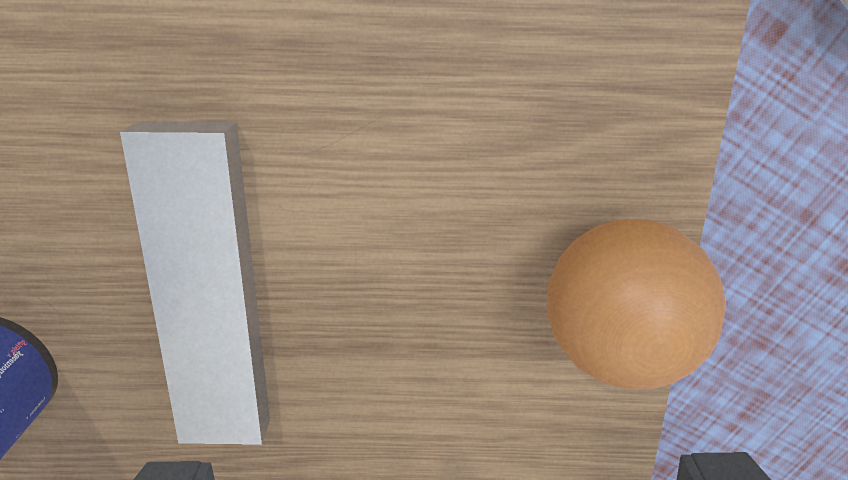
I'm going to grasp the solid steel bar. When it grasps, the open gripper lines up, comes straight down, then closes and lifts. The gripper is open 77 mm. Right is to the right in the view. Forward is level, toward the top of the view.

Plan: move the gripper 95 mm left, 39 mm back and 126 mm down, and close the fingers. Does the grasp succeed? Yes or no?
No

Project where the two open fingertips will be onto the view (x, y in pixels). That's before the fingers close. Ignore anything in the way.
(80, 304) and (285, 300)

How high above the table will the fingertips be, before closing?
21 mm
